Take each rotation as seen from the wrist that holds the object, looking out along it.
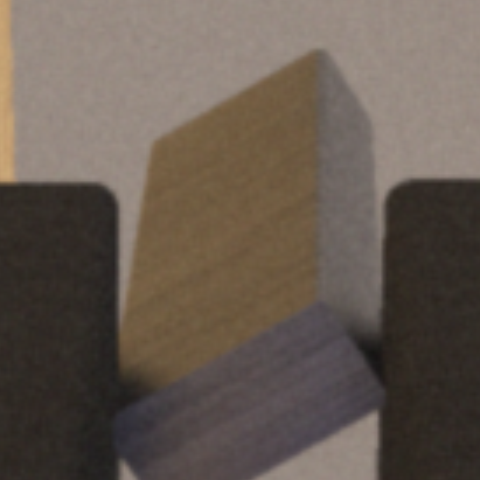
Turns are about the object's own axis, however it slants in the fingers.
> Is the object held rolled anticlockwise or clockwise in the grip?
Anticlockwise
